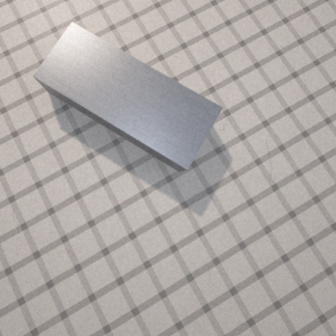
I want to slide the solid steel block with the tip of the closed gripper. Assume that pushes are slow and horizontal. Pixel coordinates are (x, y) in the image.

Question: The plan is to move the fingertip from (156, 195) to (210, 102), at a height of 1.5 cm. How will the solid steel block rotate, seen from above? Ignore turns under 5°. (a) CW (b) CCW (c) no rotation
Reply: b

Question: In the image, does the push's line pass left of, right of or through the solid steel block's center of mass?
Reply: Right of it

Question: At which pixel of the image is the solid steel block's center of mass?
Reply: (127, 99)
